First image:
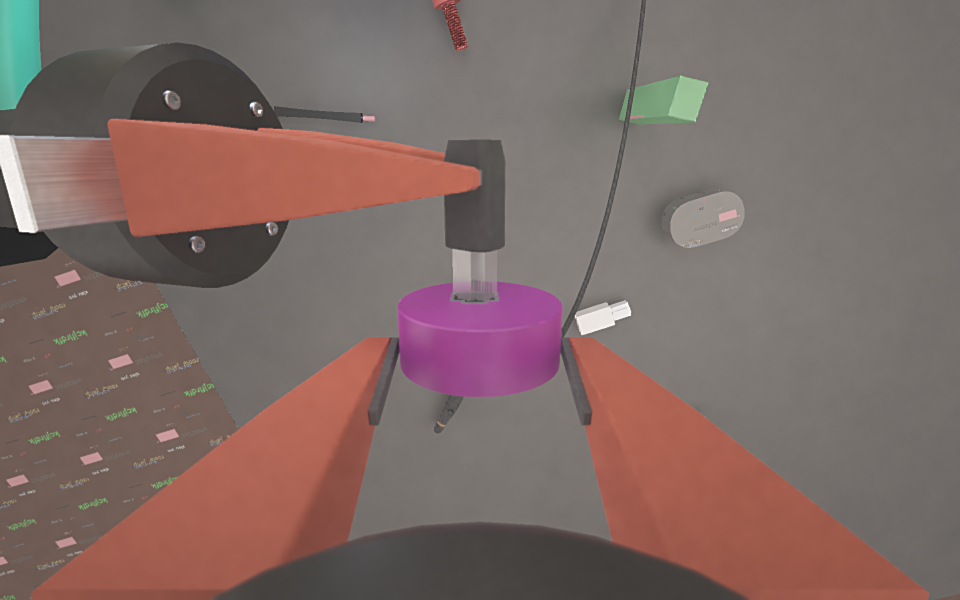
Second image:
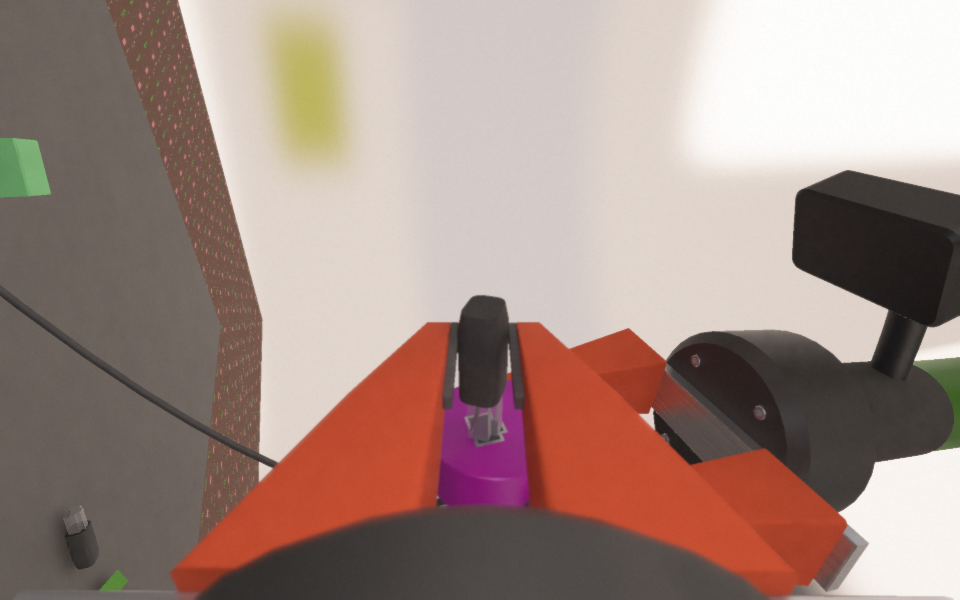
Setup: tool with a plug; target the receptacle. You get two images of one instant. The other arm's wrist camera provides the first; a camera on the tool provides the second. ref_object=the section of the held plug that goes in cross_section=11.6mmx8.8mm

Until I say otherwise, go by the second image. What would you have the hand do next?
Roll the plug 35 degrees anticlockwise, as seen from its tail end. Then guide it straight in.
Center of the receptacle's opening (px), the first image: (474, 296)
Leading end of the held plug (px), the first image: (474, 296)
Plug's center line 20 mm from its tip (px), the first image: (474, 230)
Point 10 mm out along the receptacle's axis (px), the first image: (474, 264)
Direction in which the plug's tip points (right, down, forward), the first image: [0.00, 0.96, 0.29]
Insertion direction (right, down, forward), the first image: [0.00, 0.96, 0.29]
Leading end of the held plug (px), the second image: (483, 428)
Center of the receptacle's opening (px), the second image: (483, 428)
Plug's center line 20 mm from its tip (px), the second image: (483, 378)
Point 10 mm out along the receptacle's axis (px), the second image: (484, 404)
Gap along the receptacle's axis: 0.2 mm
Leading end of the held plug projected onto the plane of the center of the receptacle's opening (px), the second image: (483, 428)
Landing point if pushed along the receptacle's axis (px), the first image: (474, 296)
